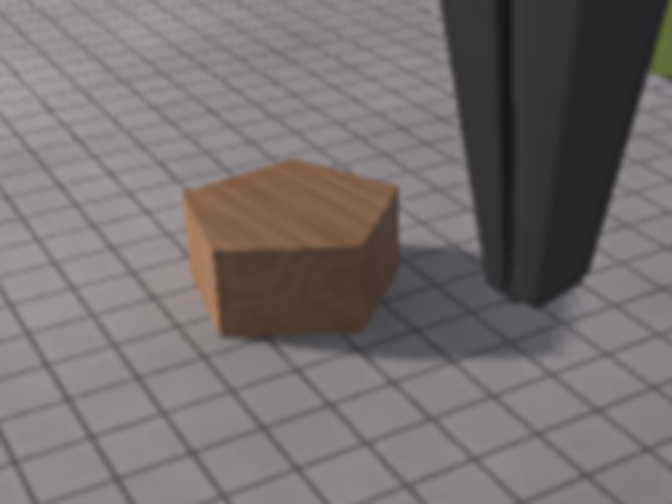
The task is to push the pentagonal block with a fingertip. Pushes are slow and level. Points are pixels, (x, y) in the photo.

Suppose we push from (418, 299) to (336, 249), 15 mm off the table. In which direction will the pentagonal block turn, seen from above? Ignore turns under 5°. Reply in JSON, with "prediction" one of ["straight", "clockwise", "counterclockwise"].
{"prediction": "straight"}
